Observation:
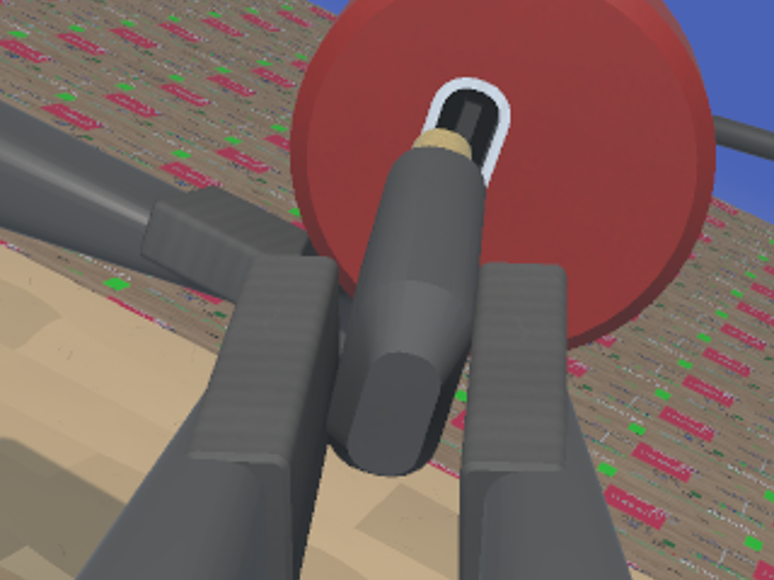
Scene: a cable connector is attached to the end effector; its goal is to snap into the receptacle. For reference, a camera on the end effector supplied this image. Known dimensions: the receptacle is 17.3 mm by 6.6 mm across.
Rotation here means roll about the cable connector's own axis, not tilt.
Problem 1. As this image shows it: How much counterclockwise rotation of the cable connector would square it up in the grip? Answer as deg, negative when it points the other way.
15
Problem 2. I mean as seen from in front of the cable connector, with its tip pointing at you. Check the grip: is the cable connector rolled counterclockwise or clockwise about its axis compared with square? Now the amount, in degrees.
15° counterclockwise
